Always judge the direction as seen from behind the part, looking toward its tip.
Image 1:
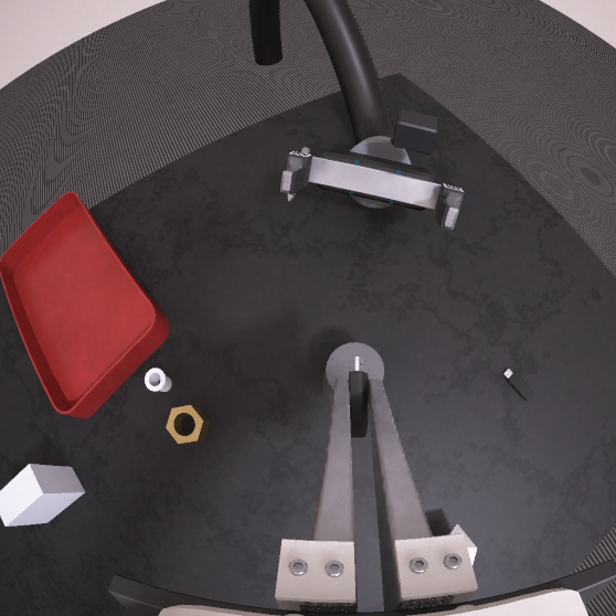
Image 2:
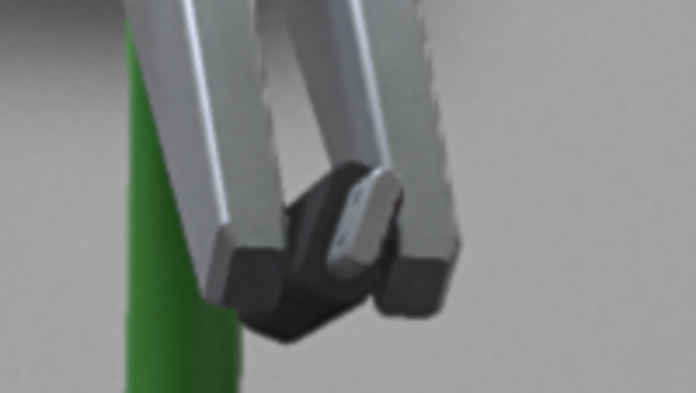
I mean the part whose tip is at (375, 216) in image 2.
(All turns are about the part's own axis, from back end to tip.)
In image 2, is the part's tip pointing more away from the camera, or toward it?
toward
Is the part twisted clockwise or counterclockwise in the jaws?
counterclockwise
